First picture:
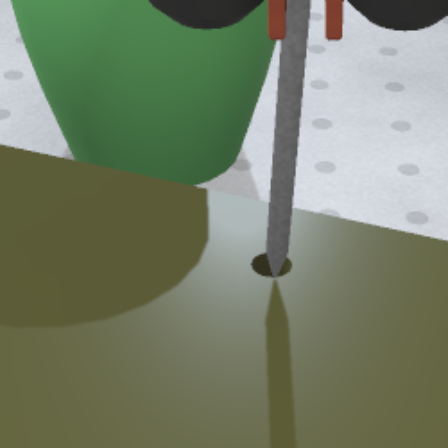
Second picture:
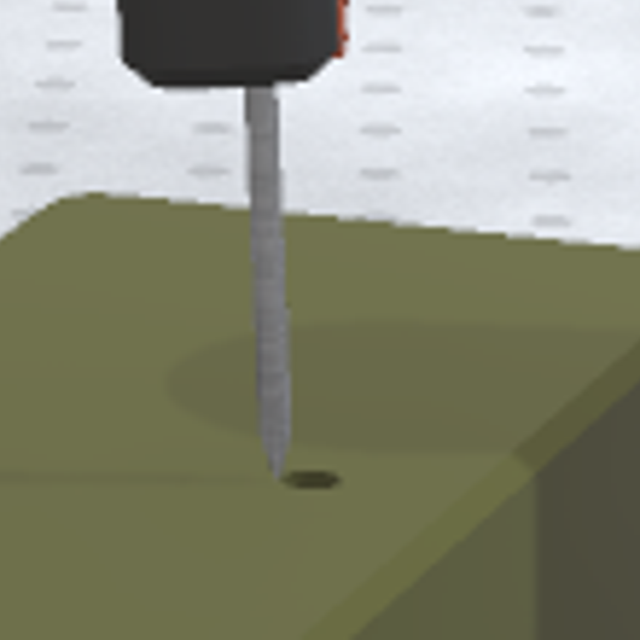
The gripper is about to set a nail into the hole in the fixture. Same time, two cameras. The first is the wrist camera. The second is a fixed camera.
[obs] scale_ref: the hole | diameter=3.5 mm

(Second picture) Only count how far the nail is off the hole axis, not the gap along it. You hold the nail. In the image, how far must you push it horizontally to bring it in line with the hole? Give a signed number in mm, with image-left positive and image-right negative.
-2 mm
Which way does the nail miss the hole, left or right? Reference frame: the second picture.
left
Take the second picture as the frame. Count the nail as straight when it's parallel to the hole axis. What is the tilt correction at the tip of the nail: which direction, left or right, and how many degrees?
Left, 2°
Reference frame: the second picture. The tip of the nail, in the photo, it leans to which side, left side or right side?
right
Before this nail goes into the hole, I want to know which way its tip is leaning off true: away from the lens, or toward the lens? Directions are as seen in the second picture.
Away from the lens
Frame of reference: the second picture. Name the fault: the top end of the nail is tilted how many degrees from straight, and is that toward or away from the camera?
2 degrees toward the camera
